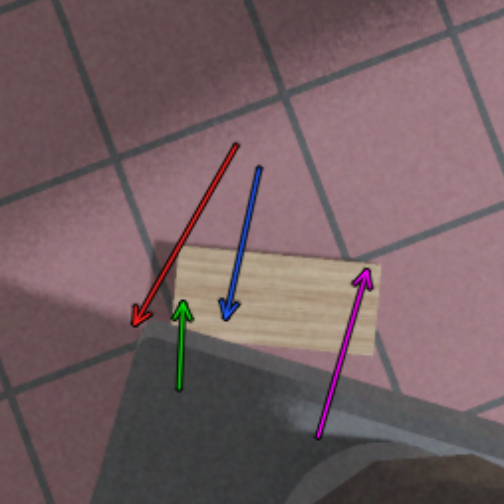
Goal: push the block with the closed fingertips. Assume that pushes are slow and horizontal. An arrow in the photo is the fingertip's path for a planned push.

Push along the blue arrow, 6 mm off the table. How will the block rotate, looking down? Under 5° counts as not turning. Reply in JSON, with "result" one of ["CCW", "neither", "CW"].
{"result": "CCW"}

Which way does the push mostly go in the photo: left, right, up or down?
down

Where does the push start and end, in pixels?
From (259, 168) to (225, 317)
